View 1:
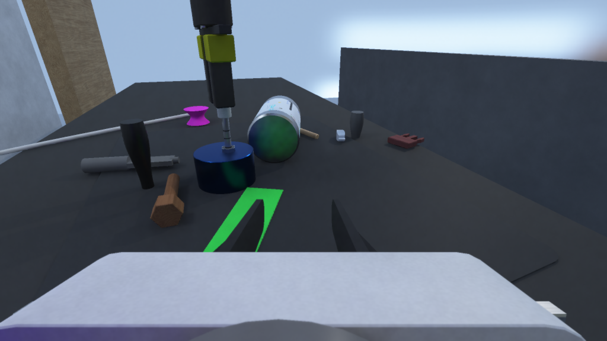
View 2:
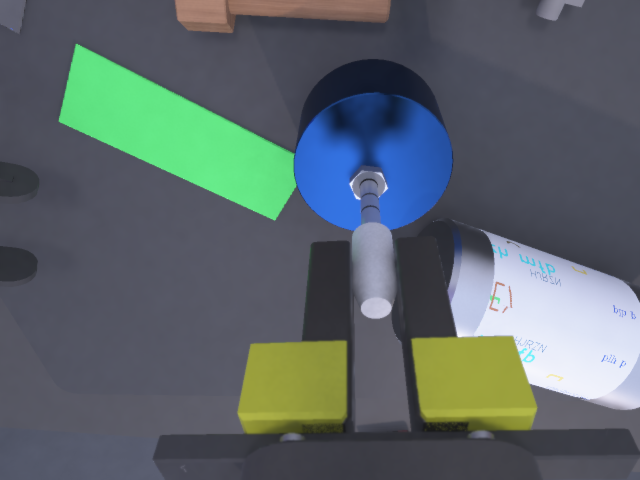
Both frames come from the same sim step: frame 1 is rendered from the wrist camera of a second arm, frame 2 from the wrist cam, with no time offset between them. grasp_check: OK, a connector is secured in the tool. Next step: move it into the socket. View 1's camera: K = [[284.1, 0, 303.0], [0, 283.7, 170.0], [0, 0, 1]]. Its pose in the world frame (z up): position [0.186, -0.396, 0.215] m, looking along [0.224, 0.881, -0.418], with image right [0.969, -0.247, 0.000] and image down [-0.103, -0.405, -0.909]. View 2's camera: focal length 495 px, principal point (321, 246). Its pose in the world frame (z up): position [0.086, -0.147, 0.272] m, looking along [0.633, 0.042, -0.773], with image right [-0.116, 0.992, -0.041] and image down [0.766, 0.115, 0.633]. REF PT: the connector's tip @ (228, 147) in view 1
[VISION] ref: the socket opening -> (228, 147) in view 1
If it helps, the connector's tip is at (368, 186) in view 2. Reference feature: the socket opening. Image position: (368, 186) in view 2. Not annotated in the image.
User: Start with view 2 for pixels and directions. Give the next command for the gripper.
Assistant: It's lined up and straight, so guide it straight in.
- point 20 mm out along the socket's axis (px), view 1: (226, 127)
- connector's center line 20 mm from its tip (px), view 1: (226, 127)
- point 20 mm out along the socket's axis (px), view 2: (370, 219)
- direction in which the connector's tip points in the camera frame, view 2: [0.04, -0.63, 0.77]
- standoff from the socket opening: 0 mm
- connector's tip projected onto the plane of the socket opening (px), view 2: (368, 186)
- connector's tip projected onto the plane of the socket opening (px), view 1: (228, 147)
